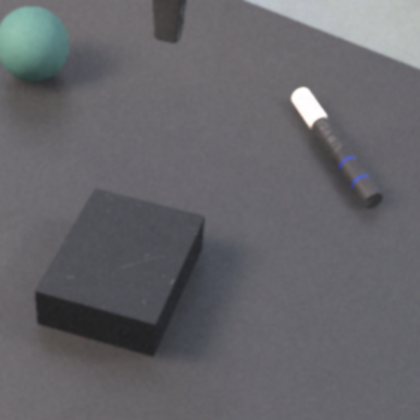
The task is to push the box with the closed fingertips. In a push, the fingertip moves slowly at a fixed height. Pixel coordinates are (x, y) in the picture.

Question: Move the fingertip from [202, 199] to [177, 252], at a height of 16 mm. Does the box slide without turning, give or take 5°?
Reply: No.
